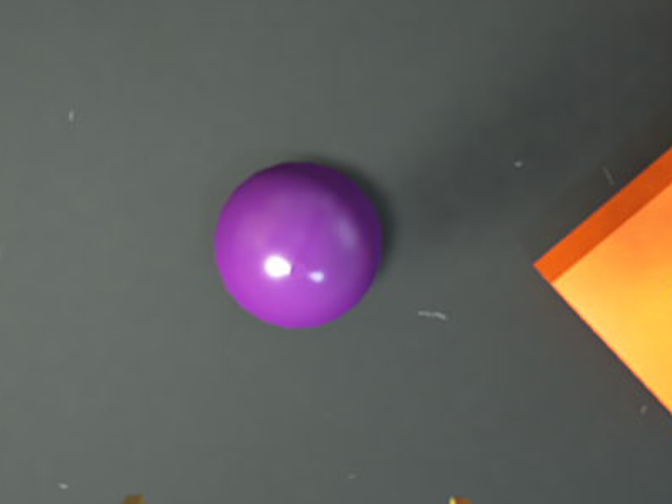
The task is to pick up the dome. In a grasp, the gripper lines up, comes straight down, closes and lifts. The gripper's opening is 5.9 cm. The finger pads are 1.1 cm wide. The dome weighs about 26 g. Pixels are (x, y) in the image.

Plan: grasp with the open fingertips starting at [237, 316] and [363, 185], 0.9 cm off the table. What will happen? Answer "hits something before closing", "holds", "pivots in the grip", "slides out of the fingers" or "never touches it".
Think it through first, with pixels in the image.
Way in: clear.
The fingers overlap it by 1.8 cm from their tips.
Width at the pads: 5.1 cm
Once gripped, the pads press on it about 20° from head-on.
Weight: about 26 g
Center of mass: [297, 253], 0.1 cm horizontally from the middle of where it's gripped
The pads can hold that.
Answer: holds
